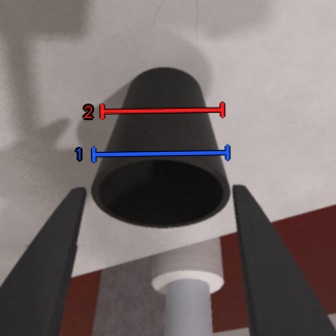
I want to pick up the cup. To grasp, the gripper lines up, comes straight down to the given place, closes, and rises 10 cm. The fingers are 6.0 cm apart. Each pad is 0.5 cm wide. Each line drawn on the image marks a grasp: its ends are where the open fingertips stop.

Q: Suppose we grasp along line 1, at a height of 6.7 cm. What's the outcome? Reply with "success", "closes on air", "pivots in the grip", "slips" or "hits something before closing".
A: slips
